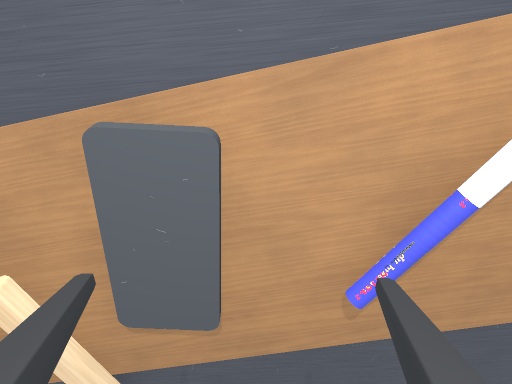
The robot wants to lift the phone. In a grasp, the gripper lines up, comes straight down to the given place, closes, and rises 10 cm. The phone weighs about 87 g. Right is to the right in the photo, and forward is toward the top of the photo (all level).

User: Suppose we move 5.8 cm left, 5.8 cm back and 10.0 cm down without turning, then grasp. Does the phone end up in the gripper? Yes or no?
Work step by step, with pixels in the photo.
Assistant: Open fingertips: (88, 239) and (227, 241)
Their height above the table: 0.5 cm
Way in: clear.
The fingers overlap it by 0.4 cm from their tips.
Width at the pads: 7.4 cm
Once gripped, the pads press on it head-on.
Weight: about 87 g
Center of mass: (162, 241), 0.3 cm horizontally from the middle of where it's gripped
The pads can hold that.
Answer: Yes

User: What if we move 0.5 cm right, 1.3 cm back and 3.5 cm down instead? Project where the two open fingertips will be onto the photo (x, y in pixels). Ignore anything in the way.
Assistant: (146, 243) and (359, 247)
